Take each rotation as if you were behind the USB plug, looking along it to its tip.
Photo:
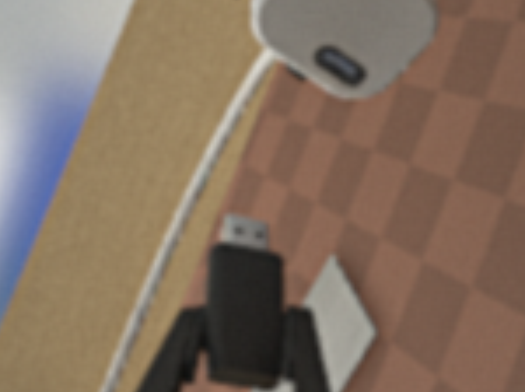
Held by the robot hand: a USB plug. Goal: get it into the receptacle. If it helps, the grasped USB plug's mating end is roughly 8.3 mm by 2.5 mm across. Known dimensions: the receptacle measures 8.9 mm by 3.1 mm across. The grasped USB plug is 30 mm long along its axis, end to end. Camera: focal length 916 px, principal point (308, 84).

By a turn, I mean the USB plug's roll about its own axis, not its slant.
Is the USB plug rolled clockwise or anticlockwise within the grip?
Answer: clockwise
